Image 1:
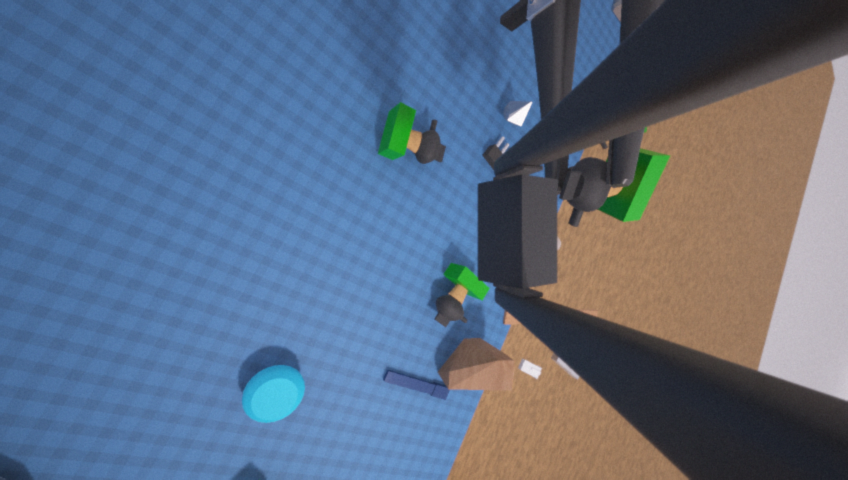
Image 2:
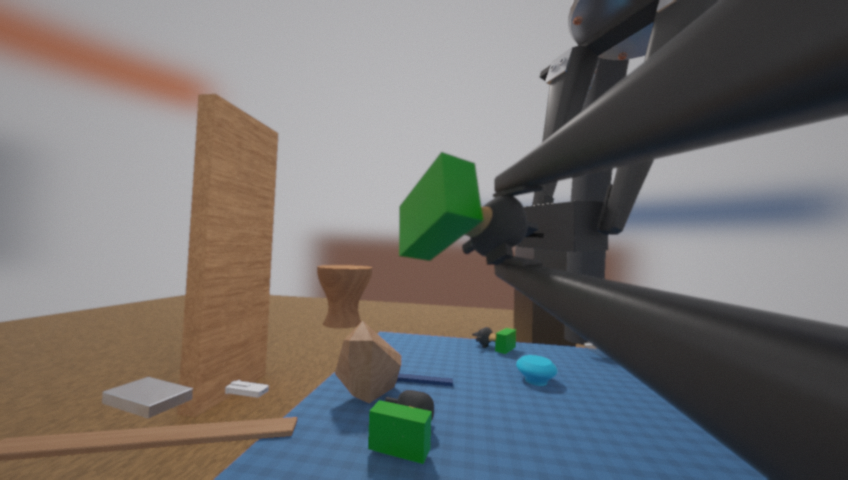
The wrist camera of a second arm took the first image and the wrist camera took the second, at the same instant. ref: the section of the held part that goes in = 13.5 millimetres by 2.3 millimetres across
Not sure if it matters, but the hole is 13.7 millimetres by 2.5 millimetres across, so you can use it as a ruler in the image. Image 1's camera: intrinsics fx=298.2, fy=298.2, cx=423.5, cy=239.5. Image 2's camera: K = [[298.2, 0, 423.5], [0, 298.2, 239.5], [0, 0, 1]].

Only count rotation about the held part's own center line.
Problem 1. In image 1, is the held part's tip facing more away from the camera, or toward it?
Toward

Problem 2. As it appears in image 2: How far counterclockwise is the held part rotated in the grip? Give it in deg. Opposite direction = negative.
26
